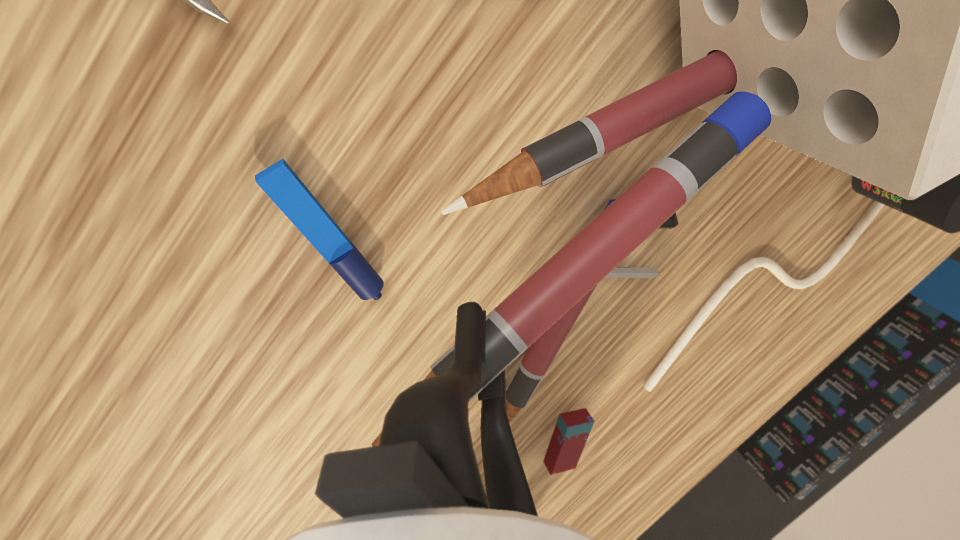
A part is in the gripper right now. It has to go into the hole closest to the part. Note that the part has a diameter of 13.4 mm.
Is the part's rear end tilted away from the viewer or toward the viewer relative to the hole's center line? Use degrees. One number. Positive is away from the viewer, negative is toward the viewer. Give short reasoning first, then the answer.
If it were straight, the part would be seen about 53° from end-on
It's seen about 53° from end-on
Its rear end leans 53 - 53 = 0°
Answer: 0
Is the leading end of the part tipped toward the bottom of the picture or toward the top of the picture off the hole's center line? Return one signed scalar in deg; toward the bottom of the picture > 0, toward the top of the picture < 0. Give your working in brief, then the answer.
Leading end at [751, 109]
50 mm back along its center line: [625, 224]
If it were straight, that would be at [599, 188]
The difference has a component of 43.6 px toward the bottom of the picture
At about 3.69 px/mm, that's 43.6 / 3.69 = 11.8 mm
Its rear end leans asin(11.8 / 50) = 14° that way, so its leading end points toward the top of the picture
Answer: -14
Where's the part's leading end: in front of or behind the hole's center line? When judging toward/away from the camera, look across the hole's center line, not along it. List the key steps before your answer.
Leading end at [751, 109], hole at [776, 92]
Gap along the axis ≈ 10.7 mm
Pushed straight in, it lands at [782, 93]
Its miss has a component of 5.0 px toward the viewer
Scale that way ≈ 2.7 px/mm
Offset = 5.0 / 2.7 = 1.9 mm
Answer: in front
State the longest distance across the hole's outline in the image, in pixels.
51 px
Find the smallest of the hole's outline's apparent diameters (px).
39 px
